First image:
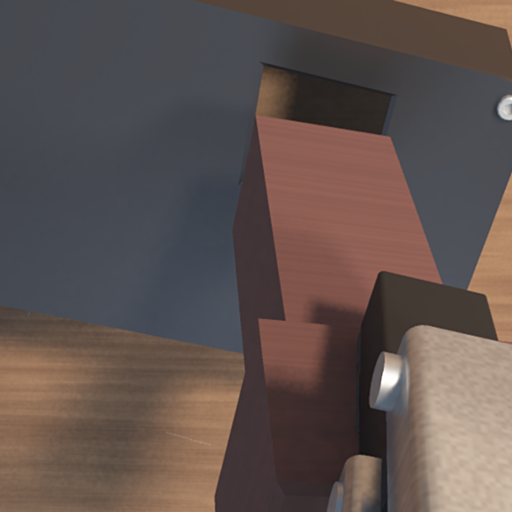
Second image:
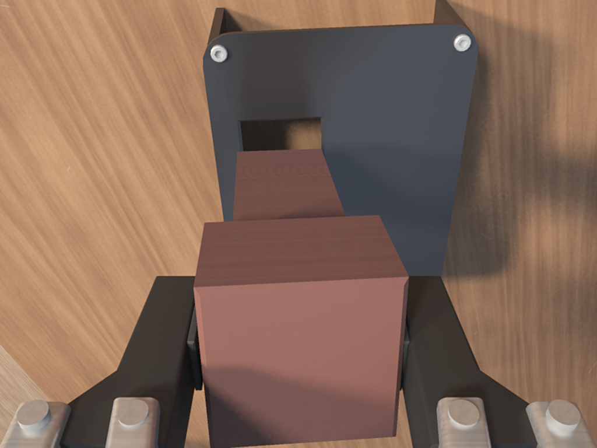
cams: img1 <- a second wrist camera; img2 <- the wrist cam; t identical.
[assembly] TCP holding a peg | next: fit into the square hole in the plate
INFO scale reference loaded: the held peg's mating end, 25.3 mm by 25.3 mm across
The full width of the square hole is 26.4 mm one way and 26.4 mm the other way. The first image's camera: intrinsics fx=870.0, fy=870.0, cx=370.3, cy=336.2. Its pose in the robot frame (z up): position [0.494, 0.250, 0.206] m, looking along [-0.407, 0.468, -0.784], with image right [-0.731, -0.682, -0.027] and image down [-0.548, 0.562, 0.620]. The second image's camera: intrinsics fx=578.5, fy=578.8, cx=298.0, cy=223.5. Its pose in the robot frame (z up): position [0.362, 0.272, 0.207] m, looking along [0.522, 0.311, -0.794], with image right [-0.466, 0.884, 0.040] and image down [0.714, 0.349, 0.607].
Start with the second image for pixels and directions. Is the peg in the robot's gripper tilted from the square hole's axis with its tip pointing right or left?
Left

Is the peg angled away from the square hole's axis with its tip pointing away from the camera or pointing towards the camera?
Away

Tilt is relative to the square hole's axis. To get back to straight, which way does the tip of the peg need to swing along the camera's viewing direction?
Toward the camera

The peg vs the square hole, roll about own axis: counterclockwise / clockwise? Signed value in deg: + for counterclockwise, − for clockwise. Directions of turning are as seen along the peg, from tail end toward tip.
-2

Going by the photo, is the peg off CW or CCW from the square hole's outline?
It's off 2° CW.

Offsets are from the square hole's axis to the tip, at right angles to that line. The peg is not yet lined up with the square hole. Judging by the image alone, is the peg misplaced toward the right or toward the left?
Toward the left

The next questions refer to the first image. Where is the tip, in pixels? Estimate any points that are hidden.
(308, 182)

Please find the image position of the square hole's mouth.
(315, 141)

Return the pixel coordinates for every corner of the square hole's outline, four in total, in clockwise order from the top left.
(262, 67), (391, 98), (361, 208), (243, 182)

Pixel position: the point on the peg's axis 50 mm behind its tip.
(347, 365)

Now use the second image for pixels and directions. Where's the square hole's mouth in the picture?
(282, 156)

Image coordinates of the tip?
(280, 188)

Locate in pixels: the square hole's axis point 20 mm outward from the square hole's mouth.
(283, 189)

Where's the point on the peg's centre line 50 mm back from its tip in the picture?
(290, 267)

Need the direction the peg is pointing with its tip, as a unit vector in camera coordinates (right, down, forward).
[-0.08, -0.42, 0.90]

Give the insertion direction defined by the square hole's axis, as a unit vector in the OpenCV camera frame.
[-0.04, -0.61, 0.79]

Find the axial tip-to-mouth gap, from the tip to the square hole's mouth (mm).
19.6 mm

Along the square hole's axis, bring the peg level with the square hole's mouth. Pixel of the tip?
(279, 156)

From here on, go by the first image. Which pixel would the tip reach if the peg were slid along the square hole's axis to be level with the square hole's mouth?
(316, 137)
